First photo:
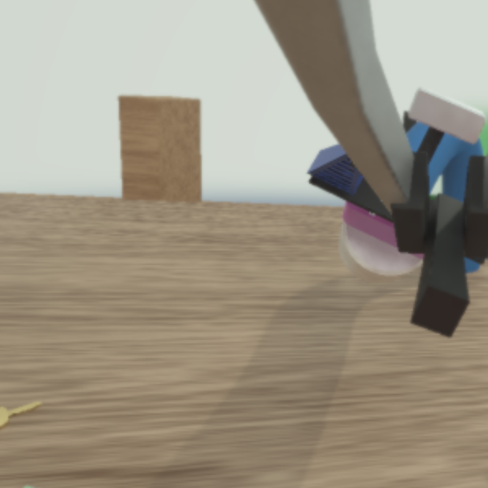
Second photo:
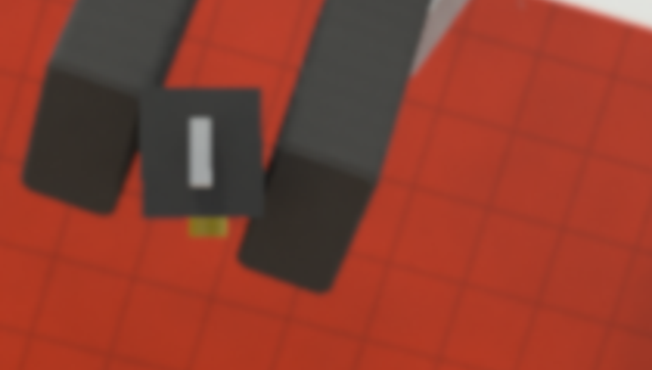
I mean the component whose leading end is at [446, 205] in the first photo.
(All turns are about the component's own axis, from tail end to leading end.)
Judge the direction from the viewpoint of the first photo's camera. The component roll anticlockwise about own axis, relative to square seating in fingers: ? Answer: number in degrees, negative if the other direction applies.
-20

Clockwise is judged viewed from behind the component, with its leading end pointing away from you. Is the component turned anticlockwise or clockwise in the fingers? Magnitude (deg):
20° clockwise

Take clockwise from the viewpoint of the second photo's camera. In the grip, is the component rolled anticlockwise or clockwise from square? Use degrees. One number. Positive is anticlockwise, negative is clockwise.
+20

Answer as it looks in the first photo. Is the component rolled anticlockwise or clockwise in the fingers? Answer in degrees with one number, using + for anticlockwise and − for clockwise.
-20
